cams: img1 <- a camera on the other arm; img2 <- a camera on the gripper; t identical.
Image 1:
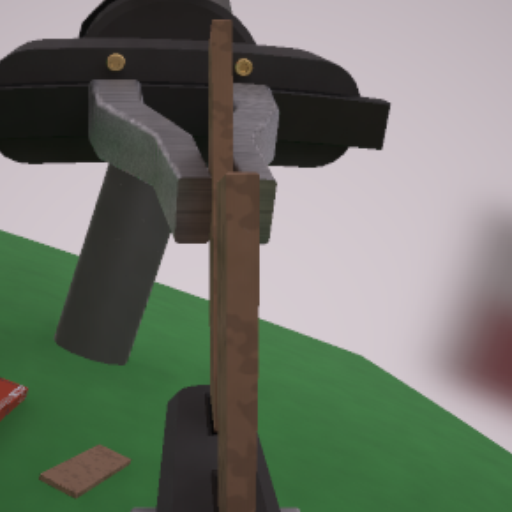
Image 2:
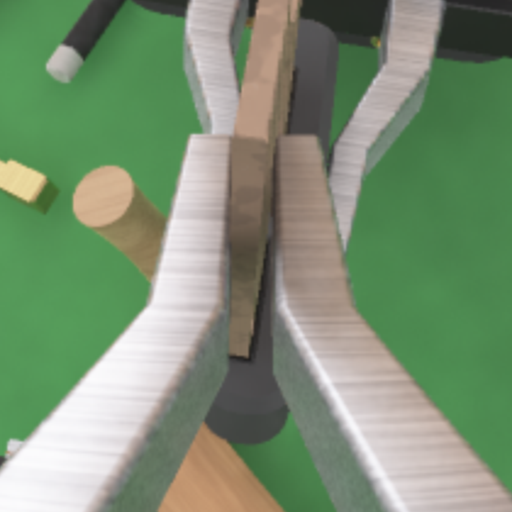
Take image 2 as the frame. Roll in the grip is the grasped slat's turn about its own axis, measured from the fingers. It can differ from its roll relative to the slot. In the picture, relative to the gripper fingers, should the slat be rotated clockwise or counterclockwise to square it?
It should be rotated counterclockwise.
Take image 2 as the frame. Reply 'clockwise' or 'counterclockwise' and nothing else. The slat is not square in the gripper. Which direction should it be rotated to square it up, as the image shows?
counterclockwise
